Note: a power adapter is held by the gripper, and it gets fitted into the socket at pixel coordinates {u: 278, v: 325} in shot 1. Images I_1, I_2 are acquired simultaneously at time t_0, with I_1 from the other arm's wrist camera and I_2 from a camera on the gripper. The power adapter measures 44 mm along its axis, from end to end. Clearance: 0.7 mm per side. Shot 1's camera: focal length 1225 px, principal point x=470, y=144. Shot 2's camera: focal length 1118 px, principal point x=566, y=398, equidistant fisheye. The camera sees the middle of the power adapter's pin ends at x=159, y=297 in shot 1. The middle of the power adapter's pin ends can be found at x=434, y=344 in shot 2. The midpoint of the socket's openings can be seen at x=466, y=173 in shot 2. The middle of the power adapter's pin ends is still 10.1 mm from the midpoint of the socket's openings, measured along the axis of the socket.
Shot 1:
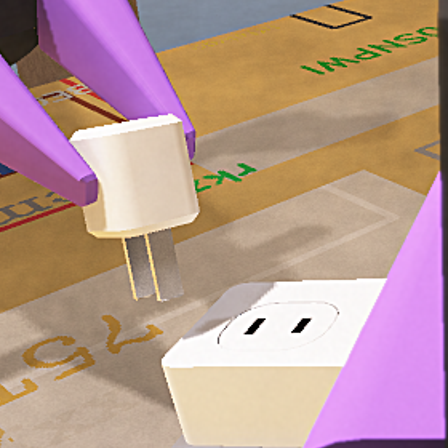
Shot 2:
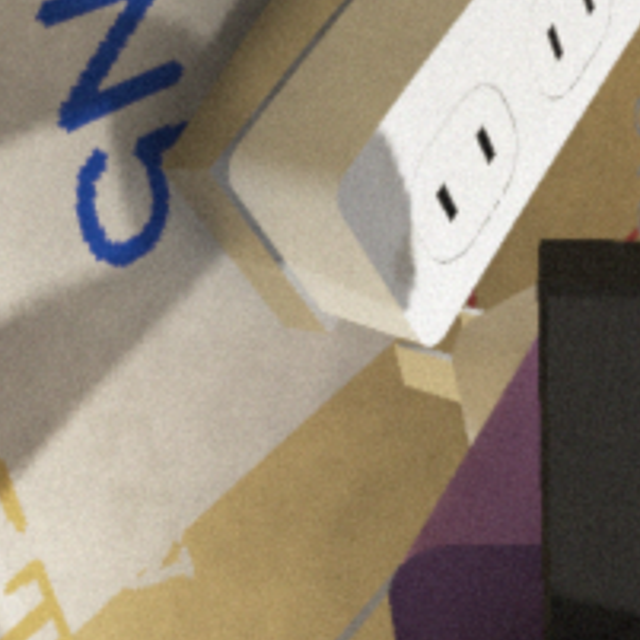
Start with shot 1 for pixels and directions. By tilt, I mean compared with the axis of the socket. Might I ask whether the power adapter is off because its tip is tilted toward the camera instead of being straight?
Yes
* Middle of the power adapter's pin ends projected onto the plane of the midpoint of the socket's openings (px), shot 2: x=381, y=327
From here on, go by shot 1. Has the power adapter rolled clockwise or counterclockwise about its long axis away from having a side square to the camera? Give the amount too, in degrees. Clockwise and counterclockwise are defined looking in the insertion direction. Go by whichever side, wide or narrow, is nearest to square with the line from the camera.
Counterclockwise, 26 deg
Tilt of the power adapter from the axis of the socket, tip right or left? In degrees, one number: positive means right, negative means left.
-5
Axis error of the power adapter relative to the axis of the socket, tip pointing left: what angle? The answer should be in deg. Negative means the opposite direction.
5
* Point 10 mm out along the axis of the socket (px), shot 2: x=519, y=185
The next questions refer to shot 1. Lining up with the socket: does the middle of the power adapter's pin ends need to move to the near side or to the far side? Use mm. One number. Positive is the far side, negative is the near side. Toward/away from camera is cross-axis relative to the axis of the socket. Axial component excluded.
-14.0
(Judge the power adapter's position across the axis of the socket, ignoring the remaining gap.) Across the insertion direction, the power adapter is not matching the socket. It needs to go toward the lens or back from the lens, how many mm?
Toward the lens, 14.0 mm.
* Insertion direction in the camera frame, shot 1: [0.18, 0.92, 0.34]
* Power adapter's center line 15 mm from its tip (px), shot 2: x=504, y=364
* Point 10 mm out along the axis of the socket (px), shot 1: x=268, y=289
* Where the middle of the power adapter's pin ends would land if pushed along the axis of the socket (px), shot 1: x=169, y=333
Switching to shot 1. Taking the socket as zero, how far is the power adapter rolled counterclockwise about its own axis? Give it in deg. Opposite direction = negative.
-29
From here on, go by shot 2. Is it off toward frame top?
No
